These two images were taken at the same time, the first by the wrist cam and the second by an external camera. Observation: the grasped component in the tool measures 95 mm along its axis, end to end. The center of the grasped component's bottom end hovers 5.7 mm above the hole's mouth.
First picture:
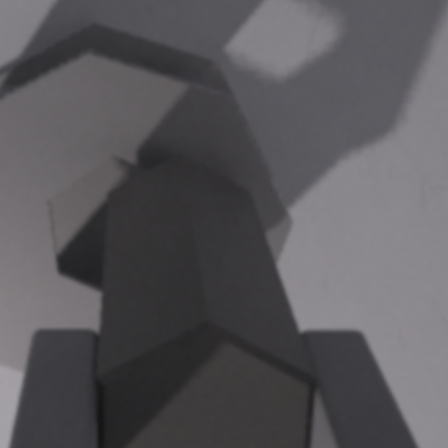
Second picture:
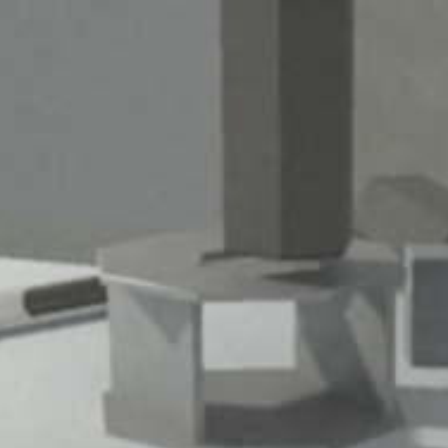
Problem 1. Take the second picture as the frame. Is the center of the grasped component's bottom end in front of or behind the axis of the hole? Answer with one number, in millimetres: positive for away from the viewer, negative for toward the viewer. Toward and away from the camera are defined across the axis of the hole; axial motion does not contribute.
-11.2

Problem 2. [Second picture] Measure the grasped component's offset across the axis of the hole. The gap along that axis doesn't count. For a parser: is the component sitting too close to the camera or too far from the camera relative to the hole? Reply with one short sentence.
It is too close to the camera.

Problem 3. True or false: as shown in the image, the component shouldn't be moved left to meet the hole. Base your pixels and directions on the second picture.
False

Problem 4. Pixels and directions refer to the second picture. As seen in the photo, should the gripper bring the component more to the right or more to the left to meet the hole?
It should bring it more to the left.

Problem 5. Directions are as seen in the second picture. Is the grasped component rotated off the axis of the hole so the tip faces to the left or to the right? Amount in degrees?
0.0°

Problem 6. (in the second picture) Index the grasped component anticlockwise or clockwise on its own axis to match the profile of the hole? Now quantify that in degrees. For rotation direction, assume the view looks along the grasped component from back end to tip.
5.4° anticlockwise
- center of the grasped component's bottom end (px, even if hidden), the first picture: (178, 228)
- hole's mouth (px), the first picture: (121, 231)
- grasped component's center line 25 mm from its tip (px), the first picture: (183, 267)
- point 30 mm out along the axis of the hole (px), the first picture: (119, 278)
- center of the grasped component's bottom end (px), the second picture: (289, 248)
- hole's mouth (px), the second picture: (260, 260)
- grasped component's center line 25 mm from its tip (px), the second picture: (288, 153)
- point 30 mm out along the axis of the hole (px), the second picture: (259, 149)
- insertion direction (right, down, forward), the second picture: [-0.02, 0.94, 0.34]
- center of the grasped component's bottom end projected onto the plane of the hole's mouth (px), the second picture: (289, 269)
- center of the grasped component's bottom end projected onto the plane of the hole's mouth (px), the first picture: (177, 220)
